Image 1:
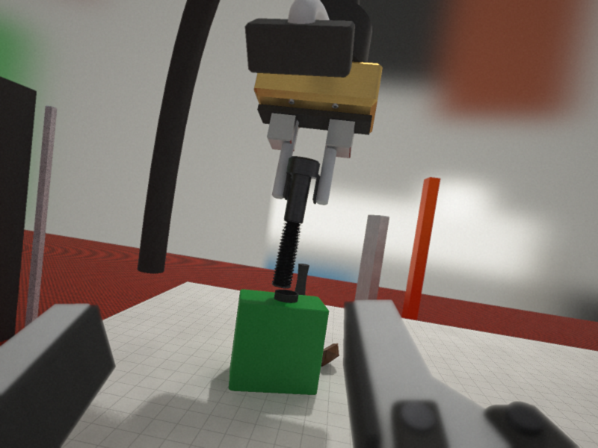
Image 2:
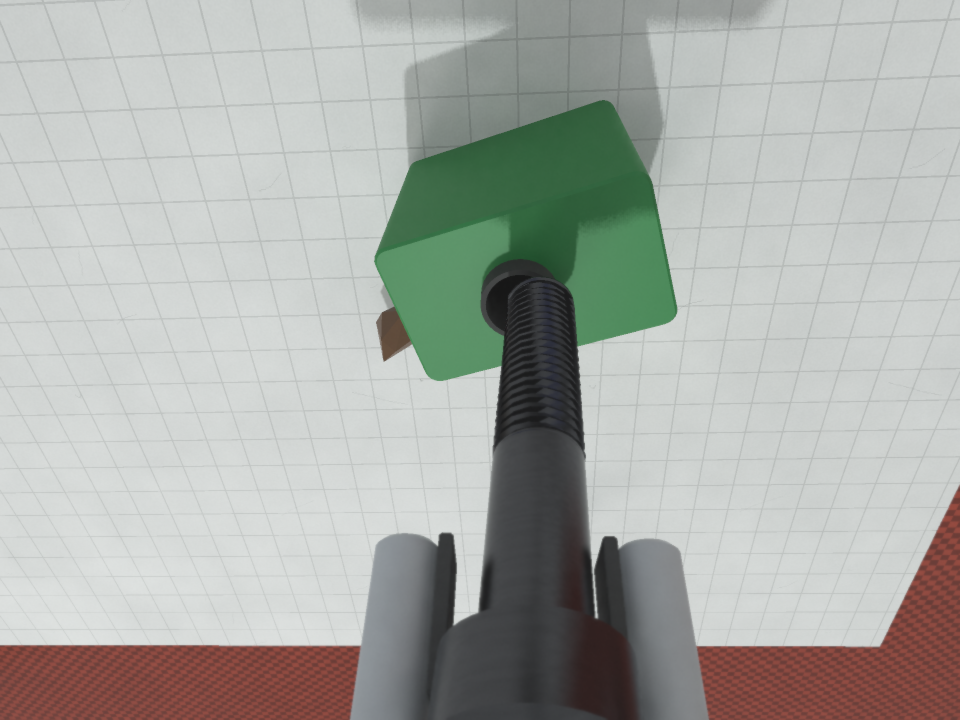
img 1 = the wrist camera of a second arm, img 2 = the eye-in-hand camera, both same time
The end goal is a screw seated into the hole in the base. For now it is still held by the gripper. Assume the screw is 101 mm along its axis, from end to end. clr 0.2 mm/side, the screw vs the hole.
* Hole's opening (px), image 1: (286, 292)
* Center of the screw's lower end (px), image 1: (281, 286)
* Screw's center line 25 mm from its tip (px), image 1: (287, 254)
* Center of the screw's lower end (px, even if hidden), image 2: (540, 305)
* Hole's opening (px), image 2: (519, 305)
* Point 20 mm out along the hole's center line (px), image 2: (520, 351)
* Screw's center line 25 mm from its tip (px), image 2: (539, 368)
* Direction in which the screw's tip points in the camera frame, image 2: [0.07, -0.58, 0.81]
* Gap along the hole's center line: 5.0 mm
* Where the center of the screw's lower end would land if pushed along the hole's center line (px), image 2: (539, 294)
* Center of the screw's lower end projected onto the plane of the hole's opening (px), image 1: (280, 292)
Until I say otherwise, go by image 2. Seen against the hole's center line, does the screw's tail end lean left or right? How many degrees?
2° left
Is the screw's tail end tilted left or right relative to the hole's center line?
Left
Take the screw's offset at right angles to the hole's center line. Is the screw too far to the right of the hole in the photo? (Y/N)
Y
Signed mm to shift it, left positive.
4.9 mm
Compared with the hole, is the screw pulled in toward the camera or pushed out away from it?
Pulled in
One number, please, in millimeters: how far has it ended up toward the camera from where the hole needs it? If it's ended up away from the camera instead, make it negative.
+2.7 mm
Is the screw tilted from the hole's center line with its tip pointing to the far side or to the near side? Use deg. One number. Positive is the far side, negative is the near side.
-1
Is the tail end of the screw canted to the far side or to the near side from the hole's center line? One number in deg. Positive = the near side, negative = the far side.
-1
